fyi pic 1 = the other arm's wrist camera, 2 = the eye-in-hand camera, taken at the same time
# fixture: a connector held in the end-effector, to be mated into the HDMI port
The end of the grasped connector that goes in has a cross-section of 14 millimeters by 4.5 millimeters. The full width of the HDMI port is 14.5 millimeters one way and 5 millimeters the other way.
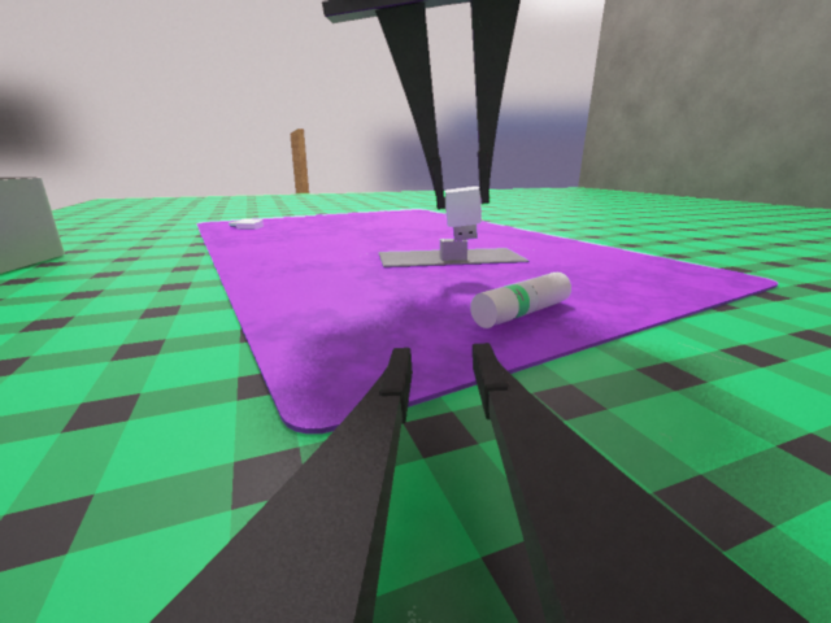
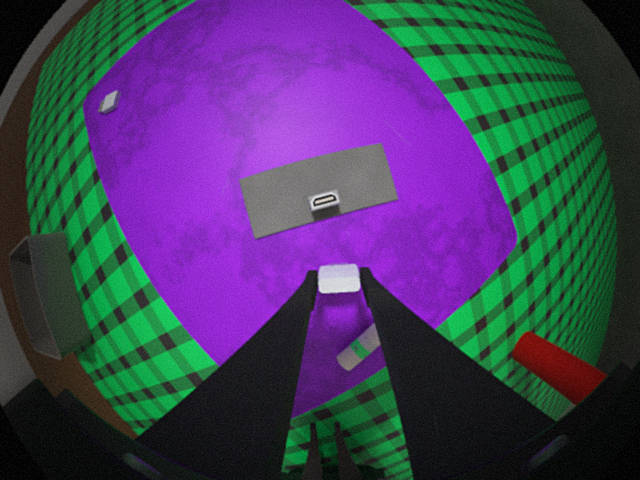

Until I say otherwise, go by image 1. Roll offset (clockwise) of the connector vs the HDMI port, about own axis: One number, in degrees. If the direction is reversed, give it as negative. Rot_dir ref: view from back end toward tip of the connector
11
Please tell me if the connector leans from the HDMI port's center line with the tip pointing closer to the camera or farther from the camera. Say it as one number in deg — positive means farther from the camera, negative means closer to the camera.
6
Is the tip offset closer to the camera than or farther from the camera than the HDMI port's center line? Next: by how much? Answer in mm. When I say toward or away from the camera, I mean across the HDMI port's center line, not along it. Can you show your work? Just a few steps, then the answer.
Tip at (465, 239), HDMI port at (453, 239)
Gap along the axis ≈ 7.8 mm
Pushed straight in, it lands at (464, 252)
Its miss has a component of 11.9 px closer to the camera
Scale that way ≈ 0.31 px/mm
Offset = 11.9 / 0.31 = 38.4 mm
Answer: Closer, 38.4 mm
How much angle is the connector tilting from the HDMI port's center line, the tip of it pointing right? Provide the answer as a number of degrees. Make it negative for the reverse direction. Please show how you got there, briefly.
Tip at (465, 239)
20 mm back along its center line: (463, 205)
If it were straight, that would be at (467, 204)
The difference has a component of 4.2 px left
At about 1.76 px/mm, that's 4.2 / 1.76 = 2.4 mm
Its back end leans asin(2.4 / 20) = 7° that way, so its tip points right
Answer: 7
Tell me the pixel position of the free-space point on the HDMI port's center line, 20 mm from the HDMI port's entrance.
(455, 210)
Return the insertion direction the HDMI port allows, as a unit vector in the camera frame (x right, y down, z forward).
[-0.01, 0.94, 0.35]
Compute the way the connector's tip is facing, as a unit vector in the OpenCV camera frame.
[0.13, 0.89, 0.43]
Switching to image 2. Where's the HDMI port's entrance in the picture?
(324, 199)
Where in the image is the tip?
(338, 266)
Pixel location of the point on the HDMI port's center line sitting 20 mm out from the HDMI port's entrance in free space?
(327, 195)
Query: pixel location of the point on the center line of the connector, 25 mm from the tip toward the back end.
(339, 282)
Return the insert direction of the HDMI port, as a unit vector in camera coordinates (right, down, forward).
[-0.08, -0.12, 0.99]
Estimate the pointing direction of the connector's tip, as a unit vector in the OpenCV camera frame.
[0.04, -0.22, 0.97]
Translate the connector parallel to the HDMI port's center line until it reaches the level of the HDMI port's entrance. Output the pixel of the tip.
(336, 264)
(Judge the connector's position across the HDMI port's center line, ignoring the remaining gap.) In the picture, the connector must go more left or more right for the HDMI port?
More left
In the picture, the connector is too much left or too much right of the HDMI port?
Too much right
